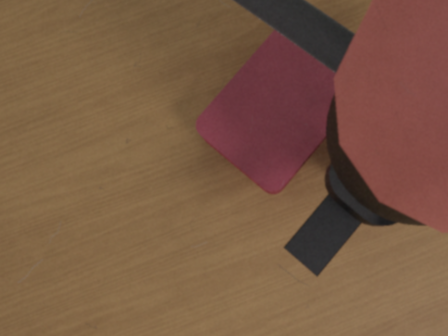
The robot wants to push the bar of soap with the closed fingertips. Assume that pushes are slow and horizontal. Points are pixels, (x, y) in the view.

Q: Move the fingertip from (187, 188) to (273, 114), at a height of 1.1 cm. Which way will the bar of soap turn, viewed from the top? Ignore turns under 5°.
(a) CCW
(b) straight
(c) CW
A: b
